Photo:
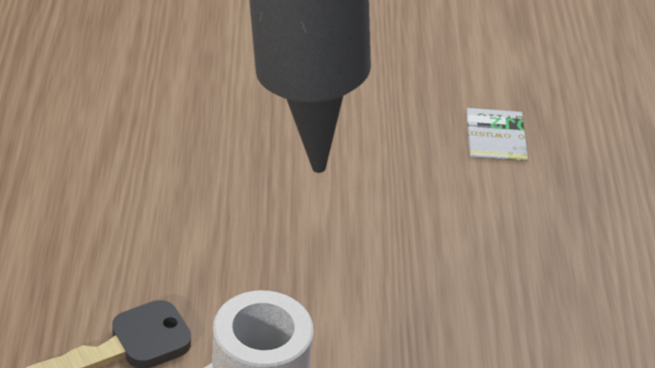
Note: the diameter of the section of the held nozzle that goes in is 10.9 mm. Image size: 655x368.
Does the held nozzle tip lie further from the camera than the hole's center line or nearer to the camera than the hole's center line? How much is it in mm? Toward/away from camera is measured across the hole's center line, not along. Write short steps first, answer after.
Tip at [319, 168], hole at [263, 326]
Gap along the axis ≈ 39.0 mm
Pushed straight in, it lands at [303, 328]
Its miss has a component of 1.3 px further from the camera
Scale that way ≈ 4.22 px/mm
Offset = 1.3 / 4.22 = 0.3 mm
Final answer: 0.3 mm further
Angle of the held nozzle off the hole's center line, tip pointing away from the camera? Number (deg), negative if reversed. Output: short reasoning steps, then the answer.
Tip at [319, 168]
20 mm back along its center line: [313, 65]
If it were straight, that would be at [328, 71]
The difference has a component of 5.9 px further from the camera
At about 4.12 px/mm, that's 5.9 / 4.12 = 1.4 mm
Its top leans asin(1.4 / 20) = 4° that way, so its tip points nearer to the camera
Final answer: -4
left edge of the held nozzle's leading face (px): [312, 168]
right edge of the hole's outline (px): [294, 328]
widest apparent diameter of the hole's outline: 62 px
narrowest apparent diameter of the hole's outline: 47 px
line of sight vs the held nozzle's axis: 52 degrees
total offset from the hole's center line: 7.3 mm
